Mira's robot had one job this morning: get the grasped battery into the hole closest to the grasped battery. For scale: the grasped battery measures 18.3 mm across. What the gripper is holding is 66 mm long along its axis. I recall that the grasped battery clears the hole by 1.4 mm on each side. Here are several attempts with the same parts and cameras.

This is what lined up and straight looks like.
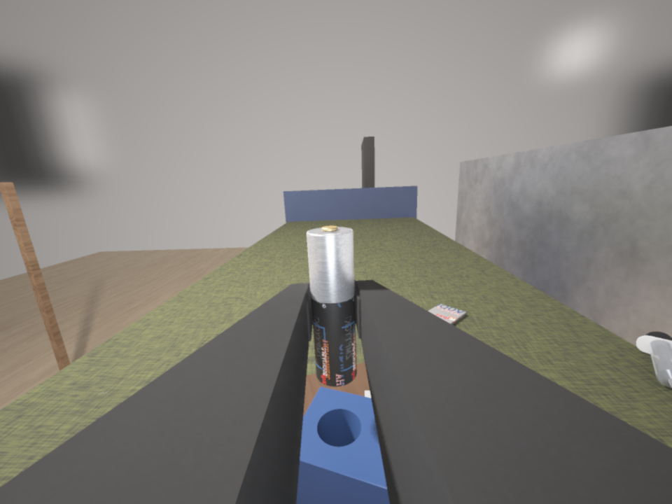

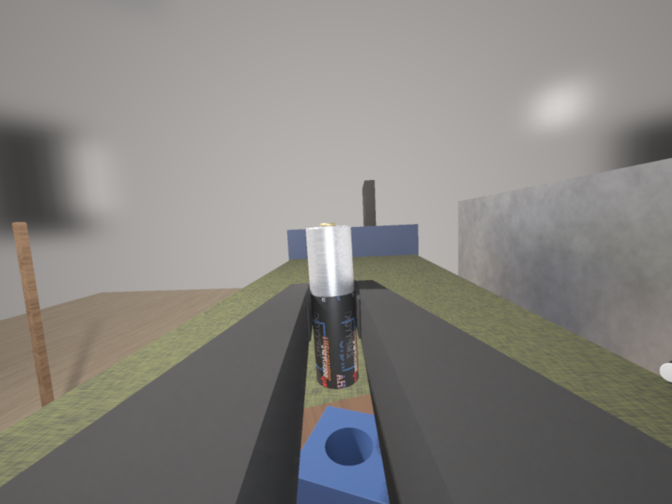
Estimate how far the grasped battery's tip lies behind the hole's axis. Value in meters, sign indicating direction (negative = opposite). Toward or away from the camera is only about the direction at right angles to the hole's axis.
0.002
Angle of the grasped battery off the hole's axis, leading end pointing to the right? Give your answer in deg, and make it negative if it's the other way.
1
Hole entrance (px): [349, 445]
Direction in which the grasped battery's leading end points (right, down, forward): [0.06, 0.99, 0.10]

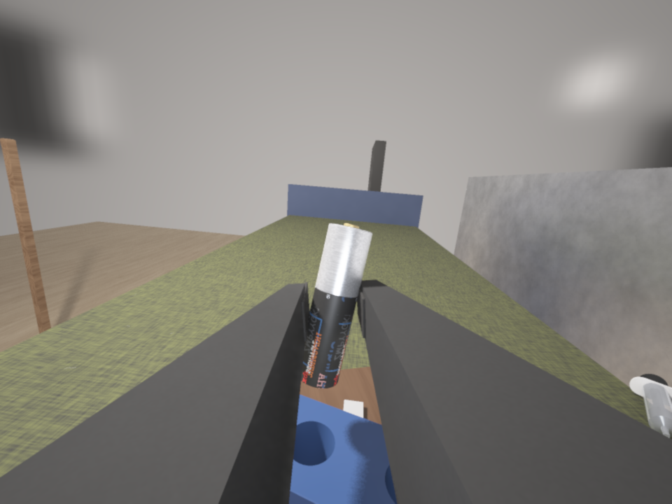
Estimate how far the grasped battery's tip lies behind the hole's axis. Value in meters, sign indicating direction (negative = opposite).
0.006
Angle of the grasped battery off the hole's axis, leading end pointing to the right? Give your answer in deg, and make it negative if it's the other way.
-8
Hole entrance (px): [310, 441]
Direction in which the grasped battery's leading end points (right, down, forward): [-0.22, 0.97, 0.07]

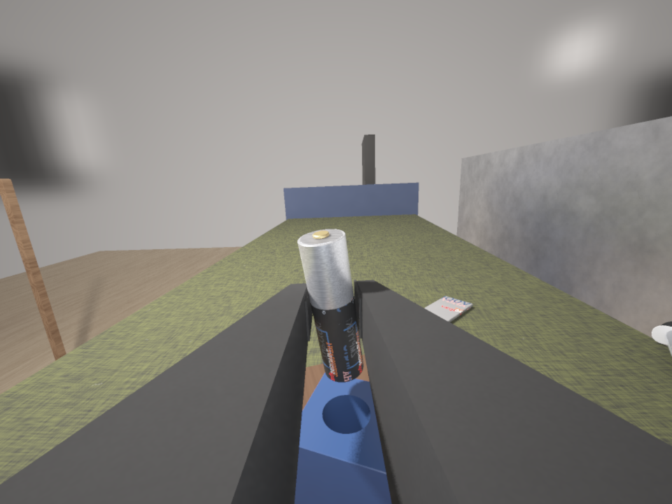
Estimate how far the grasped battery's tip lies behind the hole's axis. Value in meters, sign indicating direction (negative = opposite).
0.012
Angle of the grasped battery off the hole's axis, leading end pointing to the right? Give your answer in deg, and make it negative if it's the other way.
6
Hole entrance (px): [346, 412]
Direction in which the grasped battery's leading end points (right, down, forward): [0.14, 0.92, 0.37]

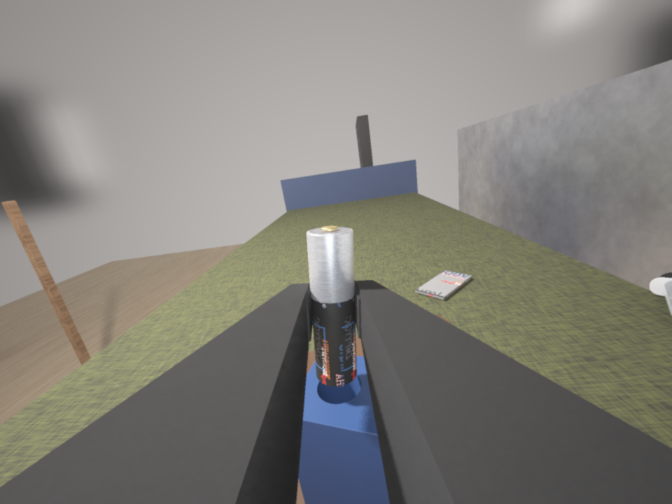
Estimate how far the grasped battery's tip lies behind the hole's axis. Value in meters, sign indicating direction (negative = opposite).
-0.003
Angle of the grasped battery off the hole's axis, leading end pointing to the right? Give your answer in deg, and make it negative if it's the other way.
-6
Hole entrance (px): [339, 385]
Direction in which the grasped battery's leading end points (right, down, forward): [0.04, 0.97, 0.25]

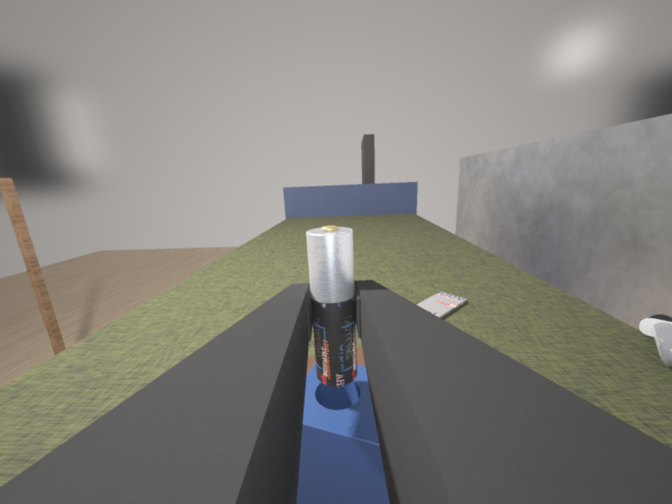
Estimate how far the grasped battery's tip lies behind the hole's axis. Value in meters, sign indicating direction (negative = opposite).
-0.001
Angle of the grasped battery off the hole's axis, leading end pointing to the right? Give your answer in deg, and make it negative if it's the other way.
0
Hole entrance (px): [337, 392]
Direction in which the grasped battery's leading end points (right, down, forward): [0.05, 0.97, 0.24]

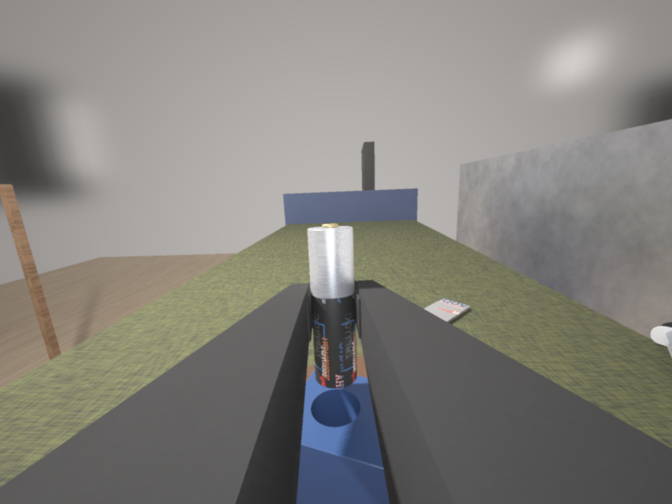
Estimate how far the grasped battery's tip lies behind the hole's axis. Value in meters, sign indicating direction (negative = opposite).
0.006
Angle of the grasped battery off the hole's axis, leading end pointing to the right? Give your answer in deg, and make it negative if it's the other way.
0
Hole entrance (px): [335, 406]
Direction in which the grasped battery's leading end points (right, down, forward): [0.04, 0.99, 0.15]

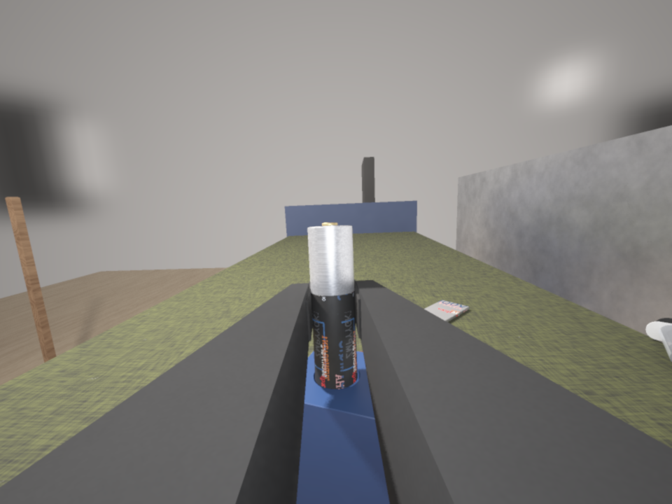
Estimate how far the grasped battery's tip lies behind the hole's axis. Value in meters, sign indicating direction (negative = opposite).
-0.005
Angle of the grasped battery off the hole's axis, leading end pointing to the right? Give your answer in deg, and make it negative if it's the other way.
0
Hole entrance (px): [336, 374]
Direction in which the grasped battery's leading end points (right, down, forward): [0.04, 1.00, 0.09]
